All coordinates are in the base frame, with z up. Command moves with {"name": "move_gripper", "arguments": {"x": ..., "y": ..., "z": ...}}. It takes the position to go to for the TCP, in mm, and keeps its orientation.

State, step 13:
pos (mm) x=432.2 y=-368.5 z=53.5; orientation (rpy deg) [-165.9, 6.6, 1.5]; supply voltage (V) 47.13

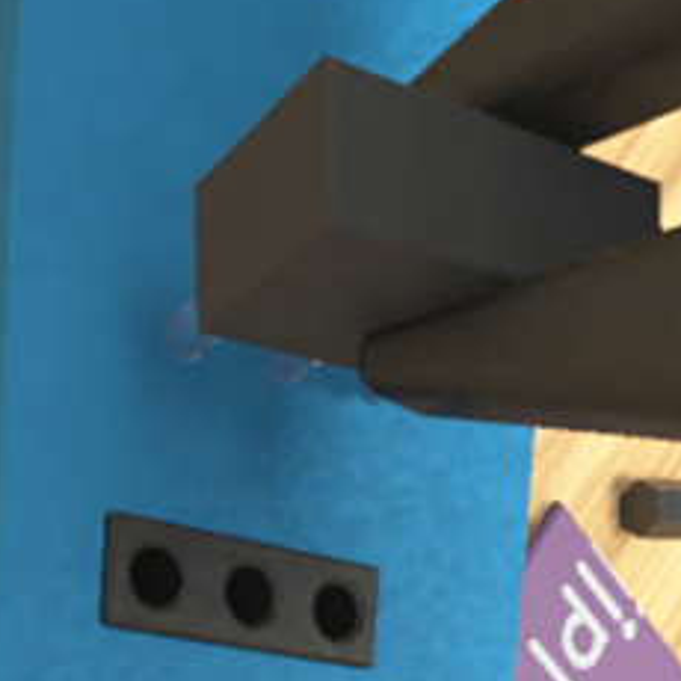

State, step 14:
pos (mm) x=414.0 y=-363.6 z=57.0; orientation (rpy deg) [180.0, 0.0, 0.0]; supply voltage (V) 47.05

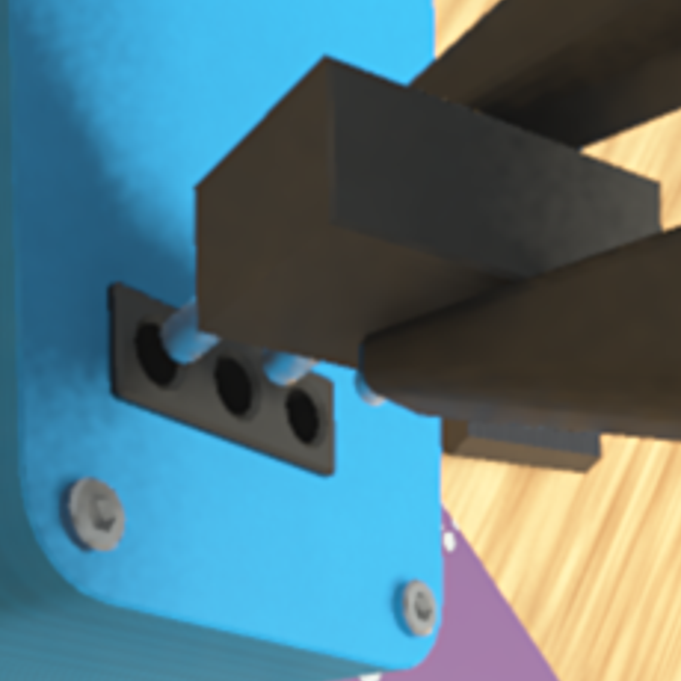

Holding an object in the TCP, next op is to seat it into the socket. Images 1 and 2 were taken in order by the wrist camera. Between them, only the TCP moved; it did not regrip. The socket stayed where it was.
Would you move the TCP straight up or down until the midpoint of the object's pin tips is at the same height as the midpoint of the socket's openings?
{"name": "move_gripper", "arguments": {"x": 414.0, "y": -363.6, "z": 51.8}}
